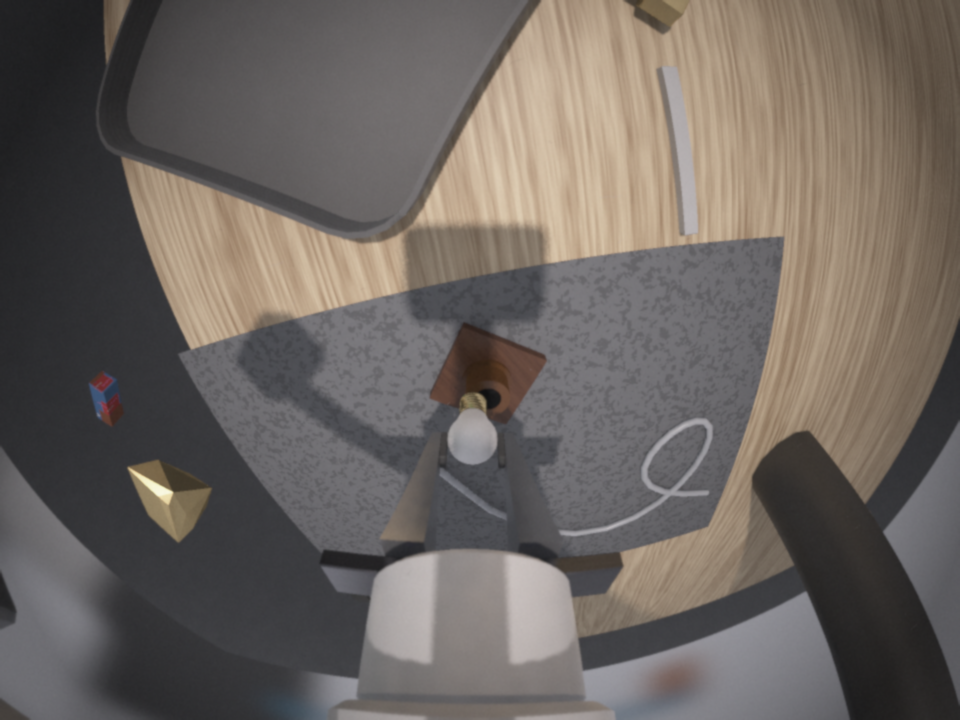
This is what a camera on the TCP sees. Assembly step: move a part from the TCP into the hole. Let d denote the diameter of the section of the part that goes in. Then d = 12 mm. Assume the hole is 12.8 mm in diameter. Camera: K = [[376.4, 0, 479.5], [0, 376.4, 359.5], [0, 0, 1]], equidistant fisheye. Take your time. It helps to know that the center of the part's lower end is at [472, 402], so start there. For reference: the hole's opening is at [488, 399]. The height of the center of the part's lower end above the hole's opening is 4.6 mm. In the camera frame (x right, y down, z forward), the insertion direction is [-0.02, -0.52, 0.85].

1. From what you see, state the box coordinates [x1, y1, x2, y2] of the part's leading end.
[460, 392, 485, 412]
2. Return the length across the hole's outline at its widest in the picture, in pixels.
27 px
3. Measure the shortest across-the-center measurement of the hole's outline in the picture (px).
21 px
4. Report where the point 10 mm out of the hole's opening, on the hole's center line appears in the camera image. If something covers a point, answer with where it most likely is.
[488, 412]
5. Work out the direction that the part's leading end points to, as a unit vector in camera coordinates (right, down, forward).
[-0.01, -0.52, 0.86]
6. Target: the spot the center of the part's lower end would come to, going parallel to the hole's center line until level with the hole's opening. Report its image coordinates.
[472, 396]
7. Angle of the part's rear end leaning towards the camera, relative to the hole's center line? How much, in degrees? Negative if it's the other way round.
0
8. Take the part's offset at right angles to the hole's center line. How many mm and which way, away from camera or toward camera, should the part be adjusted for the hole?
2 mm away from the camera.
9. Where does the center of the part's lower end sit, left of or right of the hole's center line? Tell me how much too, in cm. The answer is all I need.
left, 0.7 cm
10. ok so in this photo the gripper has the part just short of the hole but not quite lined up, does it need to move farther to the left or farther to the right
farther to the right
